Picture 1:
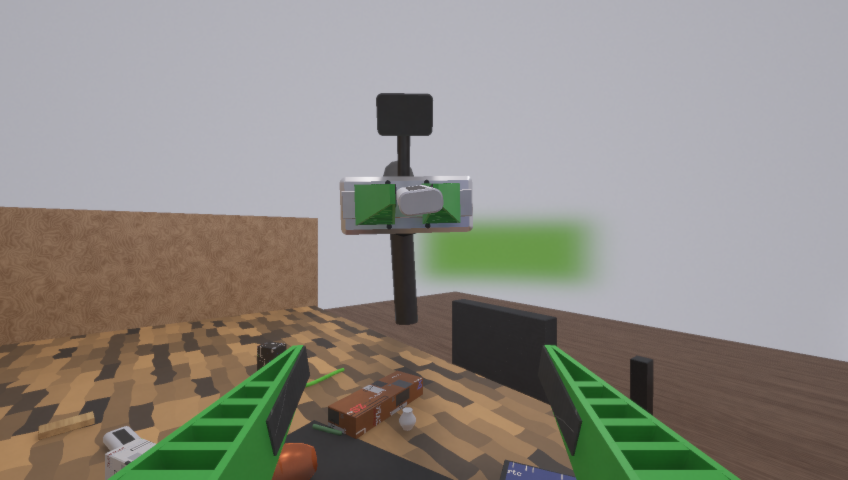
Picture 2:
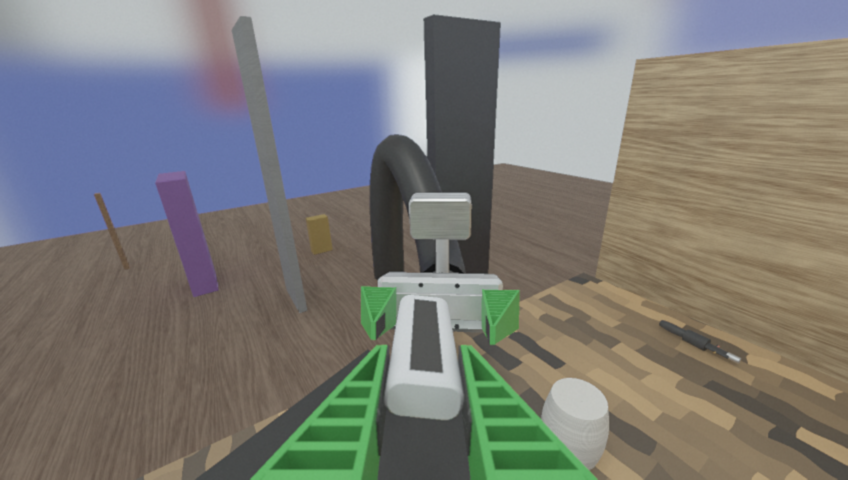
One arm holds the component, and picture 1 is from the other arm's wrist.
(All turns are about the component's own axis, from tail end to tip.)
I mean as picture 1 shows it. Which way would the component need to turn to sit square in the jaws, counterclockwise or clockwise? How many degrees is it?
clockwise, 7°
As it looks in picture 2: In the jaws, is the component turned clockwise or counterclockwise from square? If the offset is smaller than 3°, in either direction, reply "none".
clockwise
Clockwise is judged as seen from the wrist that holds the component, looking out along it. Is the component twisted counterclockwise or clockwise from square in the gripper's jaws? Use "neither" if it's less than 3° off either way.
clockwise
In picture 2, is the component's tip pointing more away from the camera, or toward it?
away
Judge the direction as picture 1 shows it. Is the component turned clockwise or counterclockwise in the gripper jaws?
counterclockwise
